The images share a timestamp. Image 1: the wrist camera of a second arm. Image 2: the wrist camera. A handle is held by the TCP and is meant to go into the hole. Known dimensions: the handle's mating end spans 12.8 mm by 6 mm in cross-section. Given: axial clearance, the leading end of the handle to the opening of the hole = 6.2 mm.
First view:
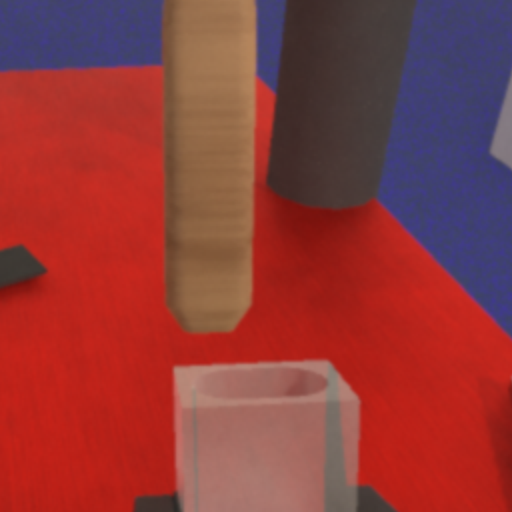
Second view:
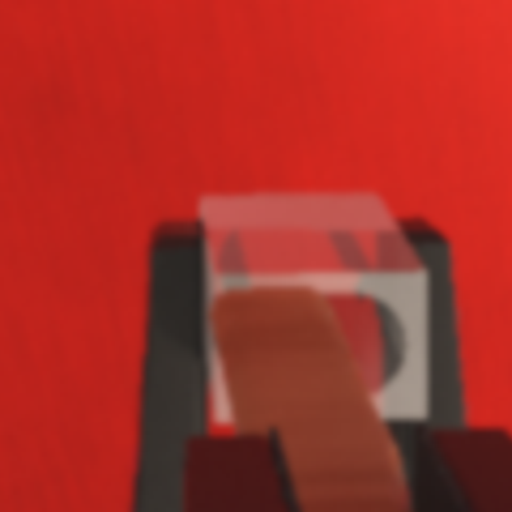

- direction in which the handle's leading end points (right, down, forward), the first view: [0.01, 0.97, 0.24]
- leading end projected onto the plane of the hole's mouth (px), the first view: (208,368)
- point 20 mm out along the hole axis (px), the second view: (344,411)
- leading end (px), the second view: (266,302)
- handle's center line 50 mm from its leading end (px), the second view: (331,496)
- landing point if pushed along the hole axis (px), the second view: (261,286)
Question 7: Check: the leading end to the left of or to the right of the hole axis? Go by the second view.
left
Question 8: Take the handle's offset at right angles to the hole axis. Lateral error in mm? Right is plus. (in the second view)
-4.2 mm
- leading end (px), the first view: (207,329)
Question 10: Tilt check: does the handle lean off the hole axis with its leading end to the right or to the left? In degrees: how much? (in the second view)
left, 1°
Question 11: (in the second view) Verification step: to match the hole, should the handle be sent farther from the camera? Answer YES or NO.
YES
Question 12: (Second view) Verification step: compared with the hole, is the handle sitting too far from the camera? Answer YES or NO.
NO
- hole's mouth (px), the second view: (321,346)
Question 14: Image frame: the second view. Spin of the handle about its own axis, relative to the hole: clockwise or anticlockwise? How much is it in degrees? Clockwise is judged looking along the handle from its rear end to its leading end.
0°
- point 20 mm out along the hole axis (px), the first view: (260,243)
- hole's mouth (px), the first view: (260,382)
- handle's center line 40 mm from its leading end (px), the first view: (209,48)
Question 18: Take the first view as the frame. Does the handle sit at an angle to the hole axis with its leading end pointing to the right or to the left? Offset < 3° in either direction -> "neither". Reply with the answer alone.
neither
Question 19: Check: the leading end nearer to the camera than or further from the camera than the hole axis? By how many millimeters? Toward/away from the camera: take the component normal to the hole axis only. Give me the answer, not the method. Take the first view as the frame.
further, 6.1 mm
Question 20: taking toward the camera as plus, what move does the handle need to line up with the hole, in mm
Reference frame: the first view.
+6.1 mm
